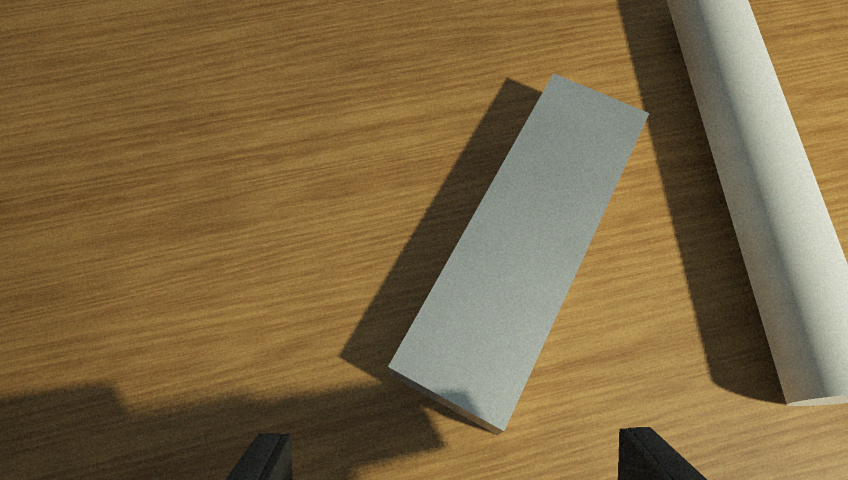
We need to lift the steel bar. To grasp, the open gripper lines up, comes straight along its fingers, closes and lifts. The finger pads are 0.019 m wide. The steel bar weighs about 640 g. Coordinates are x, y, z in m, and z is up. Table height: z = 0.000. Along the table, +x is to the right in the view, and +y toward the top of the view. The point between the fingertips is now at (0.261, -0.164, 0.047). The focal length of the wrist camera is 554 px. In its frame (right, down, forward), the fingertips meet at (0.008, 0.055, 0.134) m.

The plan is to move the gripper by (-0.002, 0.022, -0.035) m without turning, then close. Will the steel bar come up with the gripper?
No

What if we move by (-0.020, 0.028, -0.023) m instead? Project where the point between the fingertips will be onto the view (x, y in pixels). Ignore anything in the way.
(381, 370)

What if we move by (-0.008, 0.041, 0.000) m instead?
(422, 304)
